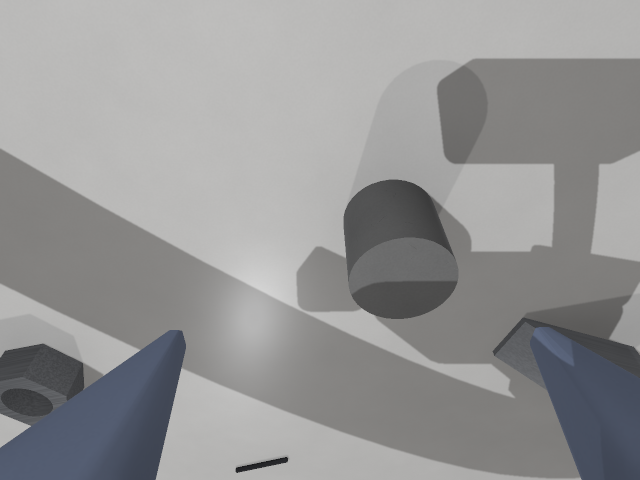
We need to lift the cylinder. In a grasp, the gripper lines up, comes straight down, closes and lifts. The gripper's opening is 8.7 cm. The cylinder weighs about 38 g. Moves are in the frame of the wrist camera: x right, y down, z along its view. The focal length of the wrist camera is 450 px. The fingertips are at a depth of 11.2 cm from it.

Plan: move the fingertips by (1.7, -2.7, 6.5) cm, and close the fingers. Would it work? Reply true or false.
true

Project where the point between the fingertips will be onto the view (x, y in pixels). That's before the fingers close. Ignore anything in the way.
(387, 233)

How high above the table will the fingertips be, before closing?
1.0 cm
